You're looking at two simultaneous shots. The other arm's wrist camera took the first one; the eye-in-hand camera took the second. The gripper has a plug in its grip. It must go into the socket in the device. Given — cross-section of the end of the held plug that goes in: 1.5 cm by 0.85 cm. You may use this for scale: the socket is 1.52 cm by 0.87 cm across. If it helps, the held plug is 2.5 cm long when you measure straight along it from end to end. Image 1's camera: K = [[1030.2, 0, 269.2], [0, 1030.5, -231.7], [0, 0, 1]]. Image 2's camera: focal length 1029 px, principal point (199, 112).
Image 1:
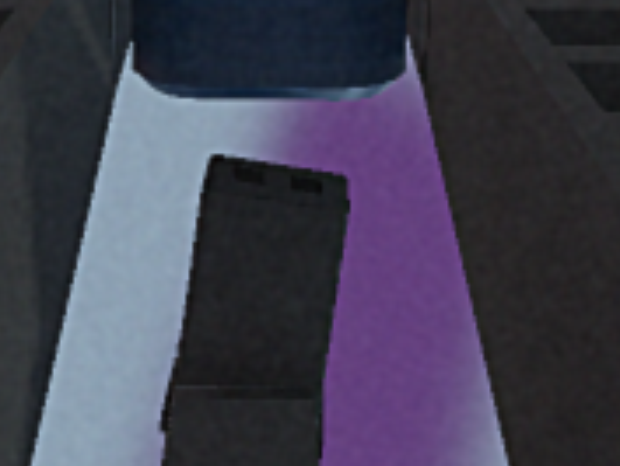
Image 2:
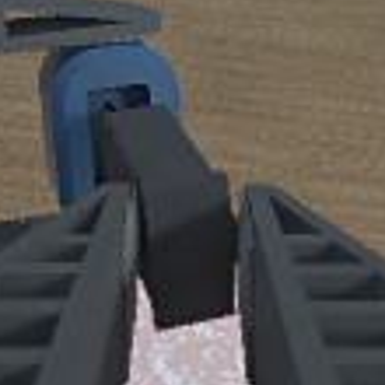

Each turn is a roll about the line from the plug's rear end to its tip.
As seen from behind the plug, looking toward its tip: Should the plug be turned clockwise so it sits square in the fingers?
Yes
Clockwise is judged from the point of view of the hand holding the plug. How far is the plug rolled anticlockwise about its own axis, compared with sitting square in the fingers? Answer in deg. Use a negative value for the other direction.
+4
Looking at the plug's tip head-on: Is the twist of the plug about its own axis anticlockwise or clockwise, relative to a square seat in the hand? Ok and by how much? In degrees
4° clockwise
